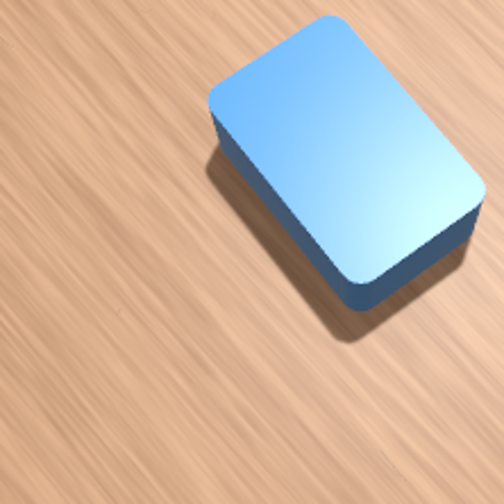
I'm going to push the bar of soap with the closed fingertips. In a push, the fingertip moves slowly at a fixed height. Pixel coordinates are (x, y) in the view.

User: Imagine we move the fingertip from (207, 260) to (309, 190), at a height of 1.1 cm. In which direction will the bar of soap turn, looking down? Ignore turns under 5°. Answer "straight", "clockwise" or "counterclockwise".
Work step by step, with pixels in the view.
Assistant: In the view, it goes mostly right.
The center of mass is at (345, 164).
The push's line passes through the center of mass.
Pushing right, through the center of mass, slides it with almost no turn.
Answer: straight
